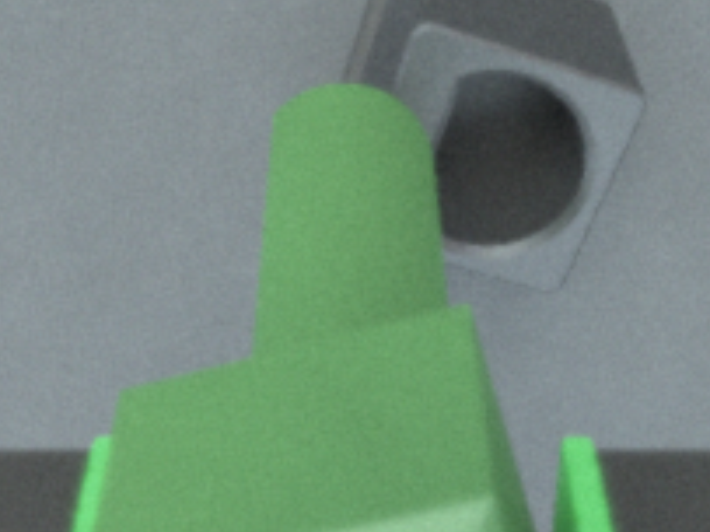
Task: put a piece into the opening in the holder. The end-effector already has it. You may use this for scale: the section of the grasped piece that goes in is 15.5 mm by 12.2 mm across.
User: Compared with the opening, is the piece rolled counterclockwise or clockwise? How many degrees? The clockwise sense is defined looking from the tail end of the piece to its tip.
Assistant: counterclockwise, 34°
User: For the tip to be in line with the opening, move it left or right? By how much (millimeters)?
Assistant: right, 13.0 mm
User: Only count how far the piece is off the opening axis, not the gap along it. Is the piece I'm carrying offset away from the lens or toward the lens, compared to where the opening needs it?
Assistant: It's offset toward the lens.
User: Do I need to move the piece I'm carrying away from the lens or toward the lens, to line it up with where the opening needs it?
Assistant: I need to move it away from the lens.
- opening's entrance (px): [492, 167]
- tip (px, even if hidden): [344, 163]
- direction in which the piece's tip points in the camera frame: [-0.03, -0.57, 0.82]
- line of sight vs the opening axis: 27°
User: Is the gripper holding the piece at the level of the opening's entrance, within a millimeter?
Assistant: yes
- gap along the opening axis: 0.4 mm
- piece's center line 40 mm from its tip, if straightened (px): [343, 438]
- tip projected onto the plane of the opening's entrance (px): [344, 160]
